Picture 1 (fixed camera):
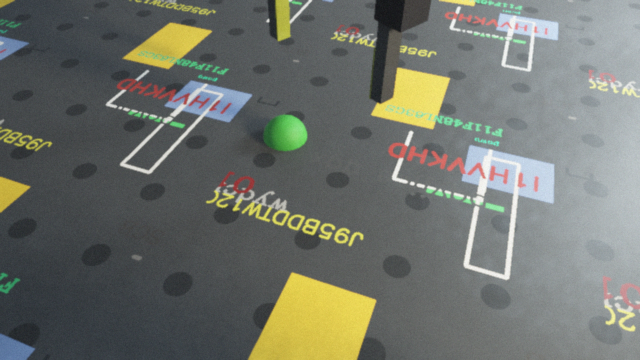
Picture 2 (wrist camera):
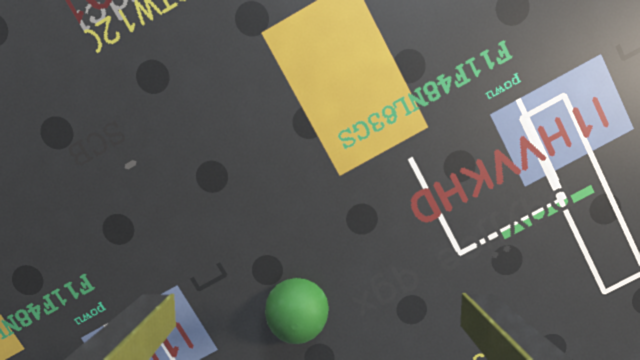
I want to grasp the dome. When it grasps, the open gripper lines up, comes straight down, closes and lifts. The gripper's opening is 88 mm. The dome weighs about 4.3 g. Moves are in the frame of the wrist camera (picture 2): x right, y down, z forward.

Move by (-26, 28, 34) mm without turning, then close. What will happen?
The fingers miss it, and close on air.
